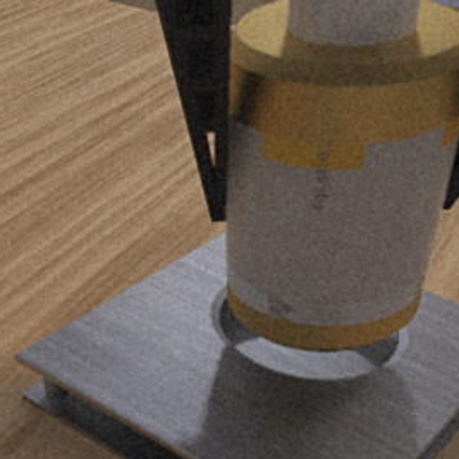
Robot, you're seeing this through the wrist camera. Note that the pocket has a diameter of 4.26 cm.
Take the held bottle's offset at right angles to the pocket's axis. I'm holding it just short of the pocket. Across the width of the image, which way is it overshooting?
To the right.
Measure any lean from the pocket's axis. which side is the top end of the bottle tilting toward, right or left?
left
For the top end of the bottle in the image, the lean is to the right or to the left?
left
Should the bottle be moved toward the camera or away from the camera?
away from the camera
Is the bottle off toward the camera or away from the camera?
toward the camera
